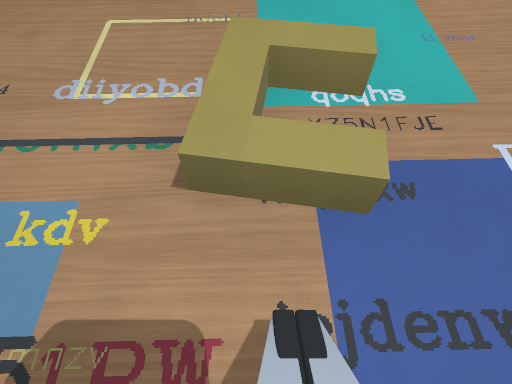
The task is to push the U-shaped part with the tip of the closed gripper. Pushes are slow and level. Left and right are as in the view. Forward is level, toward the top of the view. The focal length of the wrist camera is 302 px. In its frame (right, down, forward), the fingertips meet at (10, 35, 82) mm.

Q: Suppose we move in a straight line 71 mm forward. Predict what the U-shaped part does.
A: It slides along with almost no turn.

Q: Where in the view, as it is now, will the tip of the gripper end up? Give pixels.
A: (281, 132)

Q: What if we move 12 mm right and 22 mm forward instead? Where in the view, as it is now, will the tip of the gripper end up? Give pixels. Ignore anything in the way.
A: (326, 244)

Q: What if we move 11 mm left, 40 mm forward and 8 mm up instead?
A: (254, 184)
